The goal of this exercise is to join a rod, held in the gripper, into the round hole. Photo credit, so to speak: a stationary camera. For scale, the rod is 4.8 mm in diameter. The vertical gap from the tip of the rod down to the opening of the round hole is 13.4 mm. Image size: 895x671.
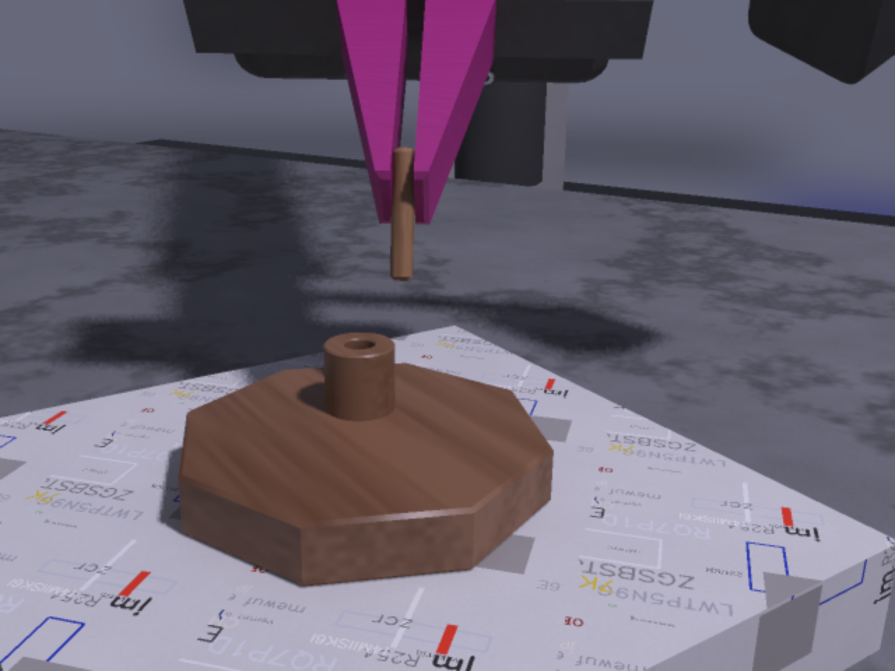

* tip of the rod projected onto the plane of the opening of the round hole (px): (401, 341)

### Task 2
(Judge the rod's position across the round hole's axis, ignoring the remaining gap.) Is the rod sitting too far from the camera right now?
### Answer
Yes

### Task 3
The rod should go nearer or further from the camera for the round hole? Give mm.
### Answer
Nearer, 1.4 mm.

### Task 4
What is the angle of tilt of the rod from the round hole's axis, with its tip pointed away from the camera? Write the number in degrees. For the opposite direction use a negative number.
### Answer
-14
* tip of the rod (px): (401, 280)
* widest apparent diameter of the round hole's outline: 30 px
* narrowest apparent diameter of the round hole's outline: 10 px
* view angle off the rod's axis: 88 degrees
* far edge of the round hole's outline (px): (359, 338)
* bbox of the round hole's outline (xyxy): [344, 338, 374, 348]
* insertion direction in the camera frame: [-0.01, 0.95, 0.32]
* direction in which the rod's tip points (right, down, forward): [-0.03, 1.00, 0.08]
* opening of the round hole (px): (359, 343)

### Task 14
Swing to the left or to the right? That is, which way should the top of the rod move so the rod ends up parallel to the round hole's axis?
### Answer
left

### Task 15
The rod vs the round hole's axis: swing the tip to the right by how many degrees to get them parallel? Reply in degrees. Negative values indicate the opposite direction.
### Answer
2
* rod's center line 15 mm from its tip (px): (403, 207)
